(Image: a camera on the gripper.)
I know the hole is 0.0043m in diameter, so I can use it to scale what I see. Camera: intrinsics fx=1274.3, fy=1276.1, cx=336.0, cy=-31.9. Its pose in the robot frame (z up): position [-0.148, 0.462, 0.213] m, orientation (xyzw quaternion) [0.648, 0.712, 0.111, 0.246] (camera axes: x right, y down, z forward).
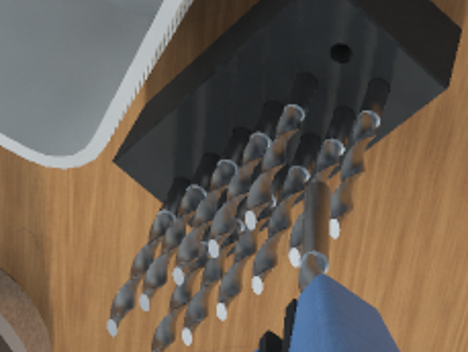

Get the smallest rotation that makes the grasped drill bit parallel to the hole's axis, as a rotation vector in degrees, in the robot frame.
[11, 15, 0]
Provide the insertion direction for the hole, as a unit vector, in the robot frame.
[0.00, 0.00, -1.00]
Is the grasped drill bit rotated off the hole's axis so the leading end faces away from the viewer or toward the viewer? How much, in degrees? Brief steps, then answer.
Leading end at (318, 192)
20 mm back along its center line: (314, 252)
If it were straight, that would be at (287, 281)
The difference has a component of 31.2 px toward the viewer
At about 5.25 px/mm, that's 31.2 / 5.25 = 5.9 mm
Its rear end leans asin(5.9 / 20) = 17° that way, so its leading end points away from the viewer
Answer: 17° away
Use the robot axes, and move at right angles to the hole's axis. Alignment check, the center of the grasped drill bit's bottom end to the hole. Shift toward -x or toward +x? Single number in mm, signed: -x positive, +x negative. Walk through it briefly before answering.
Move to the right ≈ -4.3 mm, along [0.24, 0.97, 0.00]
Move away from the viewer ≈ 2.4 mm, along [0.97, -0.24, 0.00]
x: -4.3 × 0.24 + 2.4 × 0.97 = 1.3 mm
Answer: -1.3
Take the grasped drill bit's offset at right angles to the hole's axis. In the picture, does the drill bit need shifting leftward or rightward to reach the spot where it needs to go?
It needs shifting leftward.
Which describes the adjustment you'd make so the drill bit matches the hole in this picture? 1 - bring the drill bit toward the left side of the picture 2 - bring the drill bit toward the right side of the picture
1
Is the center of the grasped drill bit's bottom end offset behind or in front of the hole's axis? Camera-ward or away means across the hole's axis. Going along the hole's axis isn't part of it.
in front
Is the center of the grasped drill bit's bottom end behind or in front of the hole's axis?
in front
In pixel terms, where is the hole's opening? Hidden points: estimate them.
(341, 53)
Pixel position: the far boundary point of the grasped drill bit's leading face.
(315, 201)
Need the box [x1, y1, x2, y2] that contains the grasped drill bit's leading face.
[307, 182, 328, 201]
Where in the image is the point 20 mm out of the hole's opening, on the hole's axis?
(317, 116)
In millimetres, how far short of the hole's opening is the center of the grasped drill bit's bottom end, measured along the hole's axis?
40.7 mm
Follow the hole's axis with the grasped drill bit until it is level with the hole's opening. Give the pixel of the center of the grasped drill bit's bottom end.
(367, 51)
